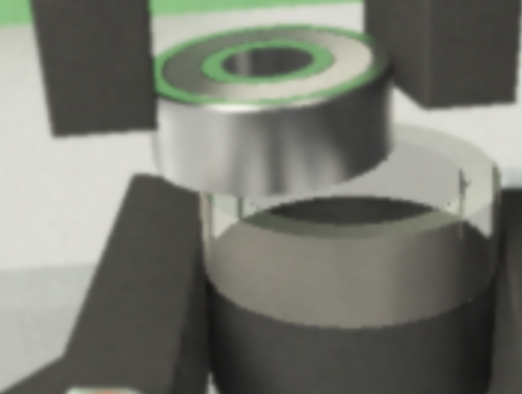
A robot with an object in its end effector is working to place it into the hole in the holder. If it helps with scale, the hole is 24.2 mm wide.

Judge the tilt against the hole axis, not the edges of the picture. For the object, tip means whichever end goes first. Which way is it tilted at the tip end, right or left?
right
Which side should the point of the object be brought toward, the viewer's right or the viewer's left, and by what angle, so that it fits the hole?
The viewer's left, 3°
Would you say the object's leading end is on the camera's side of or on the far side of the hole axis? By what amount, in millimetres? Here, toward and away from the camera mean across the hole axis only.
7.8 mm to the camera's side
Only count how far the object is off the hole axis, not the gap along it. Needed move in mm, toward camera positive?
-7.8 mm
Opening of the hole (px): (350, 173)
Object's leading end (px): (275, 145)
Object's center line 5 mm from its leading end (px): (270, 97)
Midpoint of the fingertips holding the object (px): (271, 92)
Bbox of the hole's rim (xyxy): [236, 131, 464, 221]
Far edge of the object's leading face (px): (277, 102)
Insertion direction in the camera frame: [0.00, 0.91, 0.42]
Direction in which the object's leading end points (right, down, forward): [0.05, 0.90, 0.43]
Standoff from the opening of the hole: 6.5 mm
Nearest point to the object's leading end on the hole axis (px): (350, 115)
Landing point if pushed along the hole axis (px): (277, 205)
